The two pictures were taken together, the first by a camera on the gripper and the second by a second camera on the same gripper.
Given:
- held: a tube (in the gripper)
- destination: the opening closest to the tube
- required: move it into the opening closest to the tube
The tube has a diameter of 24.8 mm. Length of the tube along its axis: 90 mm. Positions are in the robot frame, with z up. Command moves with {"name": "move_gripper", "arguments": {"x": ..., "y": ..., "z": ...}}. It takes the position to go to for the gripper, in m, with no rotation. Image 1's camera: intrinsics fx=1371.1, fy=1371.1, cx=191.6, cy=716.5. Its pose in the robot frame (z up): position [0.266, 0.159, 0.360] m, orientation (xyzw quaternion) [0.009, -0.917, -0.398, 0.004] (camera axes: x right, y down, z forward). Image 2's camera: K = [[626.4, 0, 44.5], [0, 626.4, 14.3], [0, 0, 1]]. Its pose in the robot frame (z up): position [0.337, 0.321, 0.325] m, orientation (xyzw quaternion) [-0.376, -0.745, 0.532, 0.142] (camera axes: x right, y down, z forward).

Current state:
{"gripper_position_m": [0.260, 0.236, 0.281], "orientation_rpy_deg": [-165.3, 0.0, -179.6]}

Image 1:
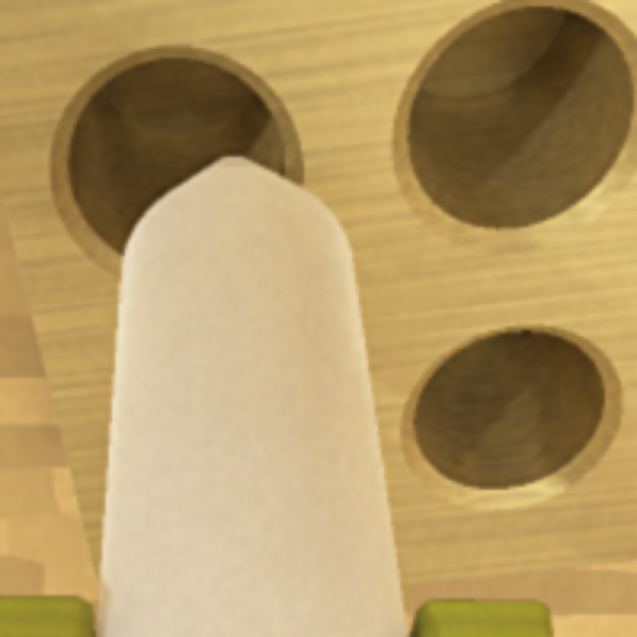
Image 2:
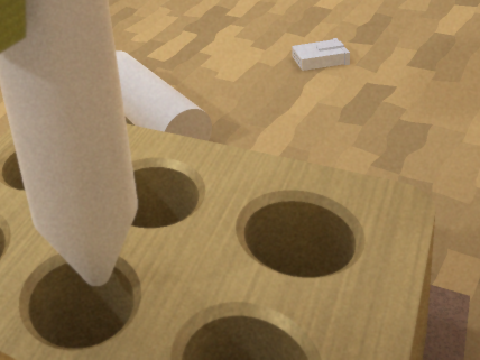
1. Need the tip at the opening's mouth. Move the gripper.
{"name": "move_gripper", "arguments": {"x": 0.267, "y": 0.236, "z": 0.281}}

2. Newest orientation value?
[-165.3, 0.0, -179.6]

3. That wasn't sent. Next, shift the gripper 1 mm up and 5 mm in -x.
{"name": "move_gripper", "arguments": {"x": 0.255, "y": 0.236, "z": 0.282}}
